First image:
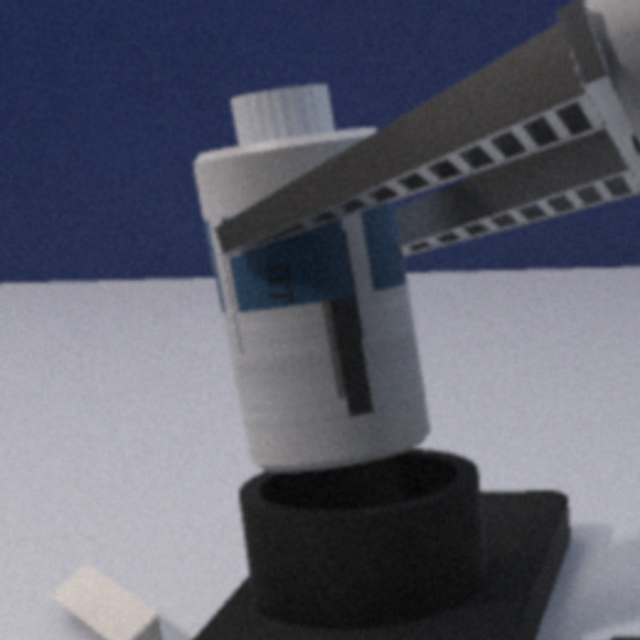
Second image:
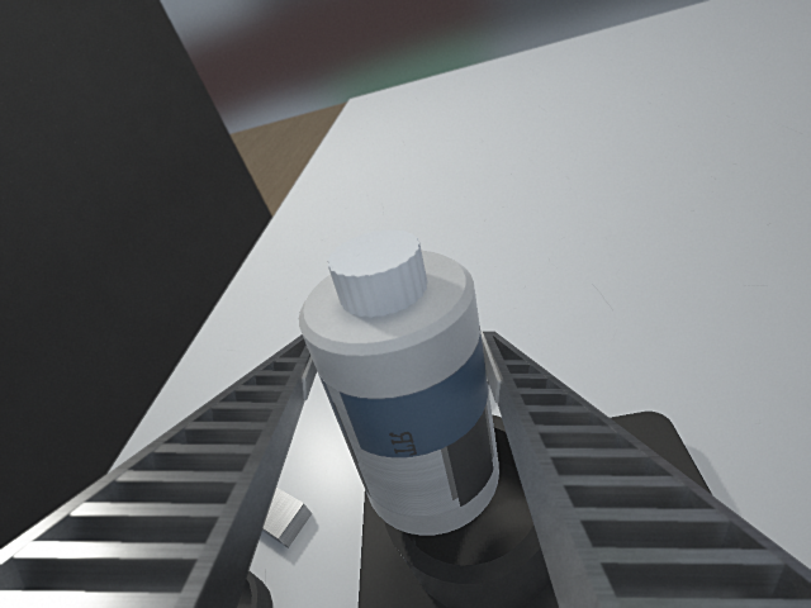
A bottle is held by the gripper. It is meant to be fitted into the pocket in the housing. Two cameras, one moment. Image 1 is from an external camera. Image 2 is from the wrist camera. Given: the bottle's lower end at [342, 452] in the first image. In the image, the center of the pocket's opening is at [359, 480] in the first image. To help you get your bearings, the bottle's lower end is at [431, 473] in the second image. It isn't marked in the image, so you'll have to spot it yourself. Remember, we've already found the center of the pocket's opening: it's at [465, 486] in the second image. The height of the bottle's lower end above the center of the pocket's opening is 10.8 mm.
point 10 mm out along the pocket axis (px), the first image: [355, 444]
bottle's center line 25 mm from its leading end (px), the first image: [325, 358]
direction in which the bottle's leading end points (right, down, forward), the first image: [0.15, 0.96, 0.25]
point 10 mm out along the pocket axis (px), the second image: [460, 472]
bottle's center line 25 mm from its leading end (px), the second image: [419, 426]
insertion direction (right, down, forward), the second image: [0.28, 0.75, 0.60]
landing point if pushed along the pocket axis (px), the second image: [438, 488]
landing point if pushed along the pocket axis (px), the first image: [346, 491]
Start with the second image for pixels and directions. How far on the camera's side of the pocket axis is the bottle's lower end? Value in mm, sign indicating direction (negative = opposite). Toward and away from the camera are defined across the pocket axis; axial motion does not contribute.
-3.7
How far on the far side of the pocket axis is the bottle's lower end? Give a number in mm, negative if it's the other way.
3.7
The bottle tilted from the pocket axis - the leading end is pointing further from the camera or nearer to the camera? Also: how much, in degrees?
4 degrees nearer
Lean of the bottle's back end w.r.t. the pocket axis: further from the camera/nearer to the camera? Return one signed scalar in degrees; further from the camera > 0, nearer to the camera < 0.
4
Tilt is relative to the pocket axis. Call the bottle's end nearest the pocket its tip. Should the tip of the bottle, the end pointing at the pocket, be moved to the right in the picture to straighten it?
Yes
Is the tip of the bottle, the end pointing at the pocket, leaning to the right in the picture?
No
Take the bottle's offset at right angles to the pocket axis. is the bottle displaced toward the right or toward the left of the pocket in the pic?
toward the left
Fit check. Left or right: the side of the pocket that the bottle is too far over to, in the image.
Left
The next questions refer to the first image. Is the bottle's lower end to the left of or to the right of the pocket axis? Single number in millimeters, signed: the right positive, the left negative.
-3.6
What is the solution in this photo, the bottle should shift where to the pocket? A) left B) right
B
